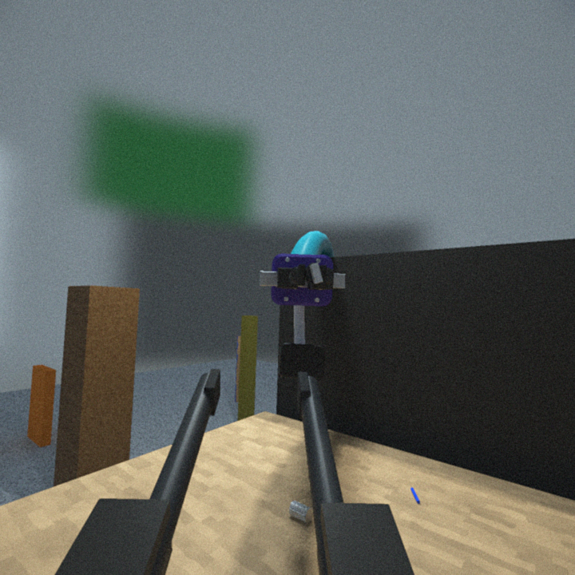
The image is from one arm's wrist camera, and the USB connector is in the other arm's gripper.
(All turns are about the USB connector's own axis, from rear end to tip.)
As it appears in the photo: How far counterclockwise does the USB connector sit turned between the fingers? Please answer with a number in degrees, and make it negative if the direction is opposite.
16
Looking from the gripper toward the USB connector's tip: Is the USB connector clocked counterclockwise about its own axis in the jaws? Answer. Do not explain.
no
